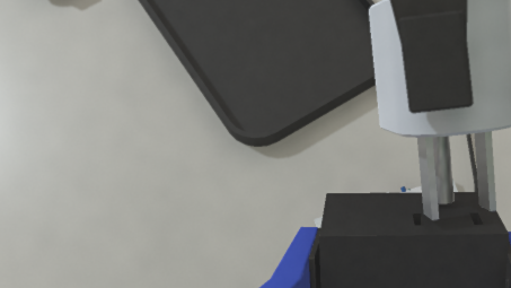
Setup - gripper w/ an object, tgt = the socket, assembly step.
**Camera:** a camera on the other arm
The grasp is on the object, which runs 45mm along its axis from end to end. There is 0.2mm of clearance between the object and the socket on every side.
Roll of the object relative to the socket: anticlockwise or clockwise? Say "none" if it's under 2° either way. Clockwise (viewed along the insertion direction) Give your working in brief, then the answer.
Across its tip, its midline runs from (421, 213) to (482, 204)
Matched to the socket, that would run from (420, 212) to (484, 205)
So it's rolled about 11° anticlockwise
Answer: anticlockwise
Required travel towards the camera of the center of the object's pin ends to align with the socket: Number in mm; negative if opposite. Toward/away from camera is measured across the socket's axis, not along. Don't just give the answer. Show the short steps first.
Tip at (452, 208), socket at (444, 210)
Gap along the axis ≈ 1.3 mm
Pushed straight in, it lands at (452, 214)
Its miss has a component of 3.6 px nearer to the camera
Scale that way ≈ 1.61 px/mm
Offset = 3.6 / 1.61 = 2.2 mm
Answer: -2.2
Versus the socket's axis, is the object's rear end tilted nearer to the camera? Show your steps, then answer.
Tip at (452, 208)
20 mm back along its center line: (445, 117)
If it were straight, that would be at (455, 119)
The difference has a component of 2.5 px further from the camera
At about 1.03 px/mm, that's 2.5 / 1.03 = 2.4 mm
Its rear end leans asin(2.4 / 20) = 7° that way, so its tip points nearer to the camera
Answer: no
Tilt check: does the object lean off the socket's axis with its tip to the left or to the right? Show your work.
Tip at (452, 208)
20 mm back along its center line: (445, 117)
If it were straight, that would be at (455, 119)
The difference has a component of 10.5 px to the left
At about 4.73 px/mm, that's 10.5 / 4.73 = 2.2 mm
Its rear end leans asin(2.2 / 20) = 6° that way, so its tip points to the right
Answer: right
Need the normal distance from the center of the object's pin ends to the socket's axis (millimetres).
2.8
